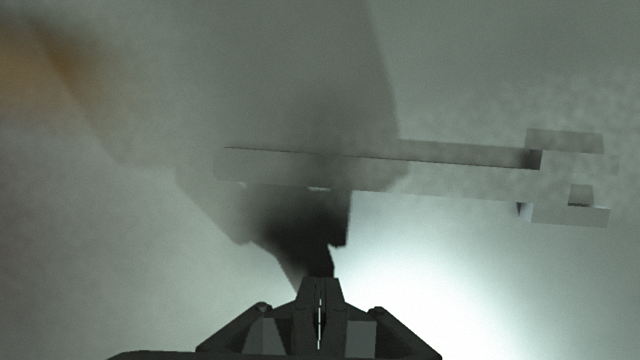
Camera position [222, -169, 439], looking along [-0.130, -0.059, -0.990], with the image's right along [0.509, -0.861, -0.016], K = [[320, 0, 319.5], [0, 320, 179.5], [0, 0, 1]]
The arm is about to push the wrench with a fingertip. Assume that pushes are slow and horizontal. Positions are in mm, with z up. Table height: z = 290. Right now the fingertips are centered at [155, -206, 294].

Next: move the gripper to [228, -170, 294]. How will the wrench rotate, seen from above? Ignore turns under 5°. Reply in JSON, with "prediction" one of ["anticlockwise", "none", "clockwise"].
{"prediction": "clockwise"}

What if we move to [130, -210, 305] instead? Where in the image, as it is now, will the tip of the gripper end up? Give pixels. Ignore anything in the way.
[300, 354]

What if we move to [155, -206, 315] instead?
[319, 319]

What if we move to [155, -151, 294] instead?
[218, 237]
